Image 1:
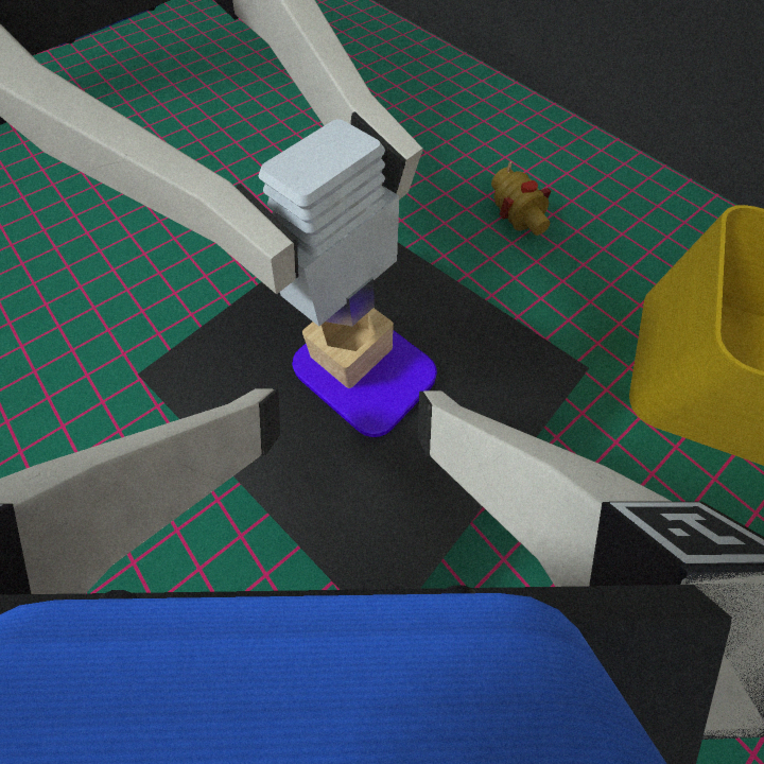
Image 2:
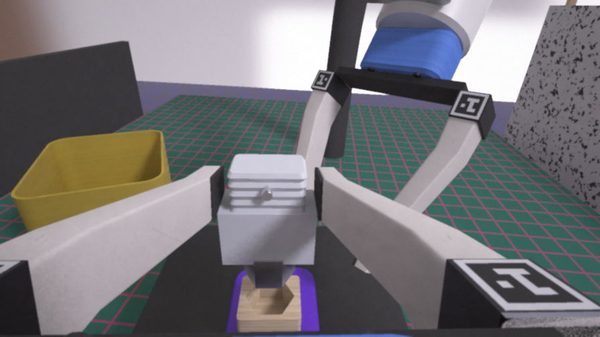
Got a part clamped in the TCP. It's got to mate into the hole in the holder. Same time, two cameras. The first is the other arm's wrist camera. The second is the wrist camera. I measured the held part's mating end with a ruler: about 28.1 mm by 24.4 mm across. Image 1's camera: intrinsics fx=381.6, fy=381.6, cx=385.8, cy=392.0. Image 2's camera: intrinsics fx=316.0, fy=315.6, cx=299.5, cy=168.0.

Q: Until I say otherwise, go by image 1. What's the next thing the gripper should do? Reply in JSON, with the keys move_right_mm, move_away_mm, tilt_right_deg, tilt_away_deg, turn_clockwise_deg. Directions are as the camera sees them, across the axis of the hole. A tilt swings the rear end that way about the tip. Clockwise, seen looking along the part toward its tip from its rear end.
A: {"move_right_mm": 0.0, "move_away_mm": 0.0, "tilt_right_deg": 0, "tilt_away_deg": 0, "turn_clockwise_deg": 0}
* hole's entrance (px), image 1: [348, 327]
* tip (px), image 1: [344, 303]
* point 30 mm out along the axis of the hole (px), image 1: [341, 287]
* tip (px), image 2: [269, 272]
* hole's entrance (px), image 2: [270, 296]
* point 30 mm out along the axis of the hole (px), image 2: [269, 257]
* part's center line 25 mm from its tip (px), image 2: [269, 237]
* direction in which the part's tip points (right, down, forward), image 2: [-0.03, 0.89, 0.46]
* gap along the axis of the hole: 19.3 mm
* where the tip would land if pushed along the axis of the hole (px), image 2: [270, 296]
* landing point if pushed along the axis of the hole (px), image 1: [348, 327]
